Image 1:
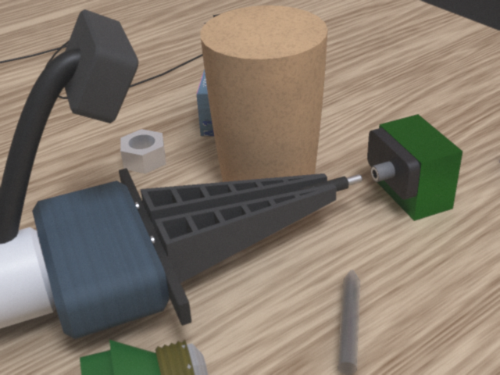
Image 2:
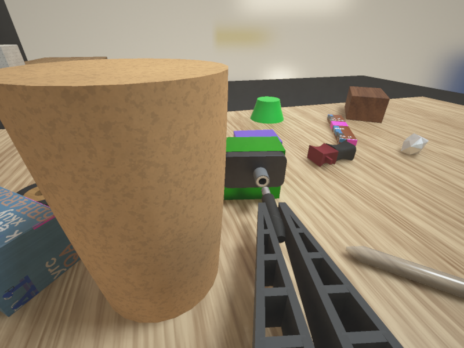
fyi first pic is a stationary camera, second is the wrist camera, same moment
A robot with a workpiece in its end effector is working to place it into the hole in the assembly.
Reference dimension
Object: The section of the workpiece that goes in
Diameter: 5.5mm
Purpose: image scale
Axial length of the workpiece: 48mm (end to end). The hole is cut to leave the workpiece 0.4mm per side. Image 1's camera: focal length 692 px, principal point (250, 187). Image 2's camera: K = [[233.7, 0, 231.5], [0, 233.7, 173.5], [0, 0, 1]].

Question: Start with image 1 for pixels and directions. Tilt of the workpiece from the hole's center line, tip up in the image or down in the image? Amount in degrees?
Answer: 0°
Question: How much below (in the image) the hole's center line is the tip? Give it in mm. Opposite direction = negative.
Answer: 0
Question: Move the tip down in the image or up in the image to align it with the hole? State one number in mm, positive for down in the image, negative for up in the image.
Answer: 0
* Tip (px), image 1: (360, 178)
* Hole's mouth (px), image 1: (374, 173)
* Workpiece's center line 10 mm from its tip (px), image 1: (347, 181)
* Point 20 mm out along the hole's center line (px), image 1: (347, 181)
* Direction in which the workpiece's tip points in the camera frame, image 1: [0.93, -0.26, 0.28]
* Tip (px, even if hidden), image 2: (264, 189)
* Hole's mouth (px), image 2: (262, 181)
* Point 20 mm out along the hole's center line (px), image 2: (267, 197)
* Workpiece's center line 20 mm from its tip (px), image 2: (270, 206)
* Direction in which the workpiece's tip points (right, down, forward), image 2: [-0.05, -0.51, 0.86]
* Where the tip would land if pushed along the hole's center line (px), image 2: (262, 181)
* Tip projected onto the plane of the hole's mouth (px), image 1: (374, 174)
